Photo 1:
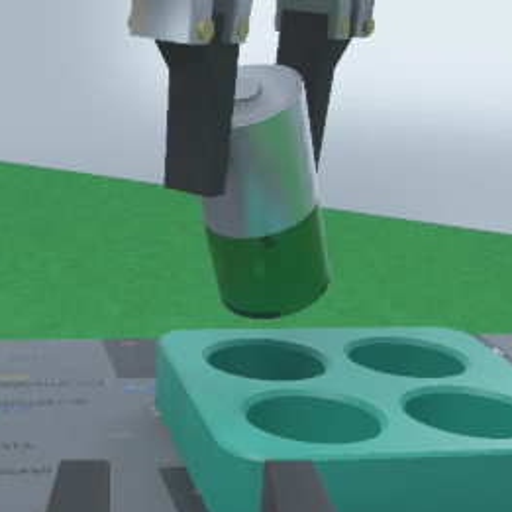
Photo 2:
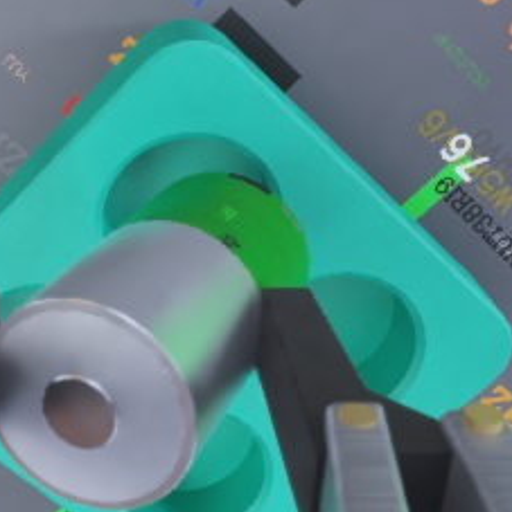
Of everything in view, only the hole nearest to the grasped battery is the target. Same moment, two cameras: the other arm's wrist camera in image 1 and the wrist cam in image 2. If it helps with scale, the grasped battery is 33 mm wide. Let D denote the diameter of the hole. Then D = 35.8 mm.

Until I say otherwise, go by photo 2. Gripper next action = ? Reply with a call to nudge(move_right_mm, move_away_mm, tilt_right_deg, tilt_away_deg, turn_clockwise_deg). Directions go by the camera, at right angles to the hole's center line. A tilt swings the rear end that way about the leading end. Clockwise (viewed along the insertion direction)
nudge(-4.4, 0.8, 24, 9, 0)
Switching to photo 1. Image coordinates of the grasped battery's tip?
(274, 285)
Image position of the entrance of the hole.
(266, 358)
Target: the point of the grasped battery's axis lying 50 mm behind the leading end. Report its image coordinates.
(246, 132)
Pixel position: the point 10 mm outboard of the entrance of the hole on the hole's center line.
(269, 326)
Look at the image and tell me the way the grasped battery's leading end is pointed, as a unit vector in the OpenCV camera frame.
[0.23, 0.69, 0.68]
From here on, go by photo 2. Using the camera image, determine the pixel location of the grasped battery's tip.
(222, 256)
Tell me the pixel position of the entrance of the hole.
(189, 223)
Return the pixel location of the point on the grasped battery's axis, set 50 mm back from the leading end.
(114, 374)
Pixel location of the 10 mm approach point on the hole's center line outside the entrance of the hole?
(194, 242)
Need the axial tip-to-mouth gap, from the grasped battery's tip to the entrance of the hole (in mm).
21.4 mm
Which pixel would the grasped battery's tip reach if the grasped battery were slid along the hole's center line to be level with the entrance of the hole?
(209, 214)
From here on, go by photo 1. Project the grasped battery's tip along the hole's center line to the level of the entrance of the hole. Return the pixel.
(267, 353)
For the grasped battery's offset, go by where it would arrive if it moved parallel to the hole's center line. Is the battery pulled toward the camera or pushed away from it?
pushed
